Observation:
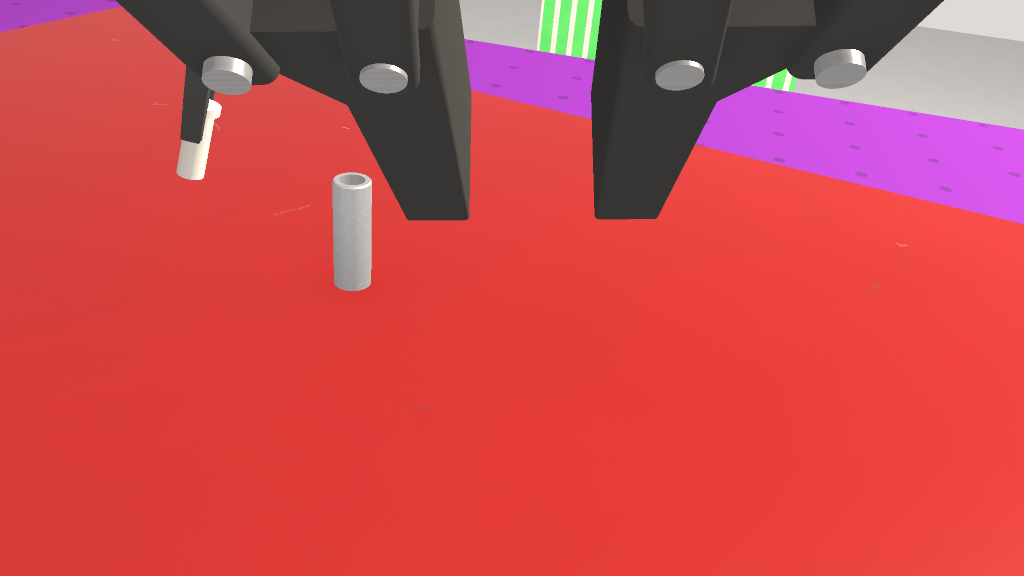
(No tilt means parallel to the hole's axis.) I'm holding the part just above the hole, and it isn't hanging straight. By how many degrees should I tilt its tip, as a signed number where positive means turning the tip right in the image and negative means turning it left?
14°
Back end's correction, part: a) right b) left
b
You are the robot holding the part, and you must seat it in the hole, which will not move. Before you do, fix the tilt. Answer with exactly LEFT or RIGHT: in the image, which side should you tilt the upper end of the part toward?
LEFT
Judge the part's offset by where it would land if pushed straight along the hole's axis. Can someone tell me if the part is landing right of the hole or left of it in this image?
It's landing left of it.
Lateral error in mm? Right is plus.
-40 mm
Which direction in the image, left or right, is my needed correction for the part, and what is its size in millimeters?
Right, 40 mm
